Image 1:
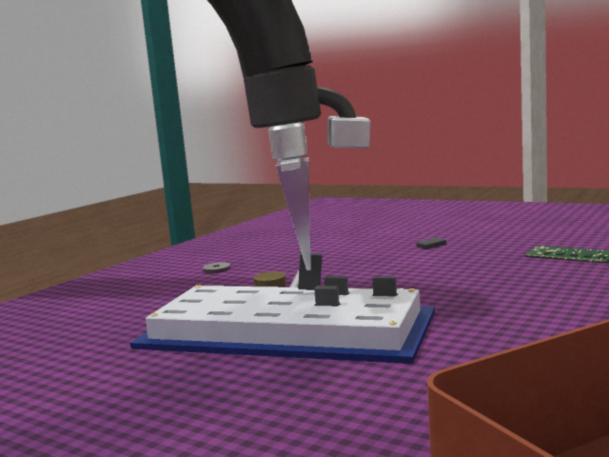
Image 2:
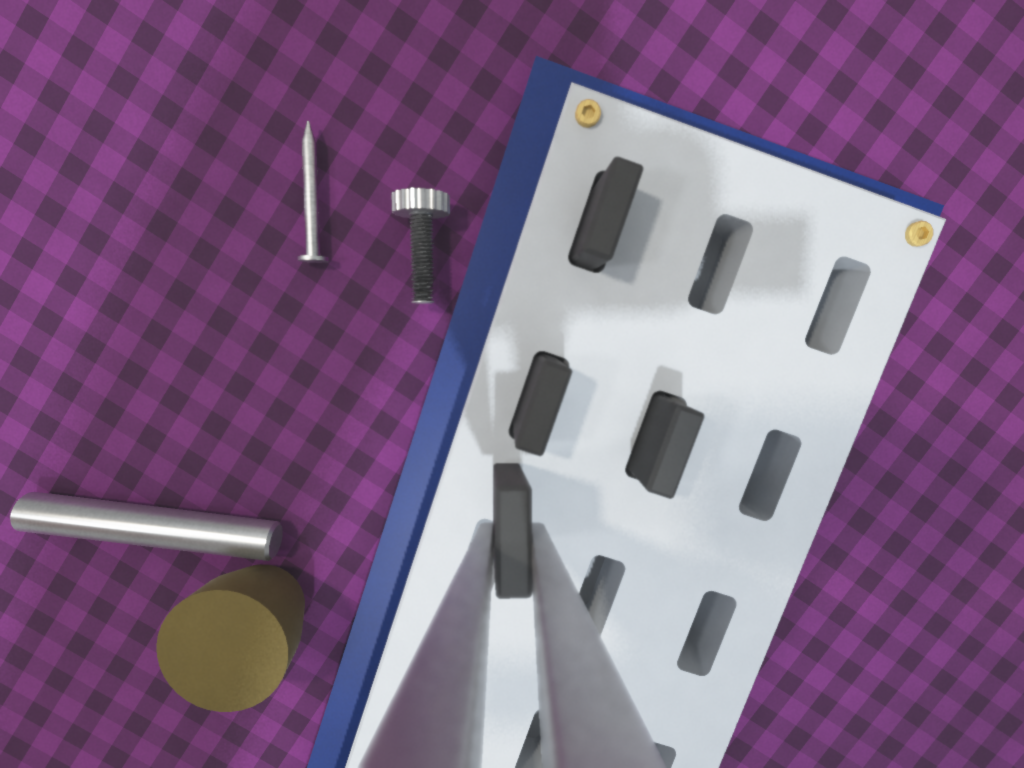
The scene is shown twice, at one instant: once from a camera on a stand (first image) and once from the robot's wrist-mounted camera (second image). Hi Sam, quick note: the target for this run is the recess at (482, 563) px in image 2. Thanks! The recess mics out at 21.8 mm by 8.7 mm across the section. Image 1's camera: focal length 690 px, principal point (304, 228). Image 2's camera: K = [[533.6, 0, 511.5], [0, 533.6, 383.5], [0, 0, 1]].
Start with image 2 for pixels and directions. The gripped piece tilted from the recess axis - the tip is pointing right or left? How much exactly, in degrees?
Left, 1°
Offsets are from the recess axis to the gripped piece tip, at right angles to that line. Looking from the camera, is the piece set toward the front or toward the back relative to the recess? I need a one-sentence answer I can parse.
It is set toward the front.
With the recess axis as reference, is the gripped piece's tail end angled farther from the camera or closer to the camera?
Closer
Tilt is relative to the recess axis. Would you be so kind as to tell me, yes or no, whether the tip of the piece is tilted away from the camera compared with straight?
Yes
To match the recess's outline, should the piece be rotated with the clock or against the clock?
with
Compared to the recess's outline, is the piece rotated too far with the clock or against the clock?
against
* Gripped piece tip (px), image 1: (308, 289)
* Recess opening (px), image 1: (291, 292)
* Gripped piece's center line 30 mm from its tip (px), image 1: (310, 256)
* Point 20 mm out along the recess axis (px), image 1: (289, 270)
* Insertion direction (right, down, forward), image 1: [0.08, 0.98, 0.20]
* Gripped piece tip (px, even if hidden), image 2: (506, 504)
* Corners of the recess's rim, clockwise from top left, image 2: (478, 516), (513, 527), (485, 609), (450, 599)
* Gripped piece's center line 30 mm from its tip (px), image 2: (513, 539)
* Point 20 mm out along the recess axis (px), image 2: (478, 607)
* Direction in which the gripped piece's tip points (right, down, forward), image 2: [-0.05, 0.02, 1.00]
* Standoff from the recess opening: 3.5 mm
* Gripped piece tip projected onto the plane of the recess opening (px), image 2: (506, 499)
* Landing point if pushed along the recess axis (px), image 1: (309, 293)
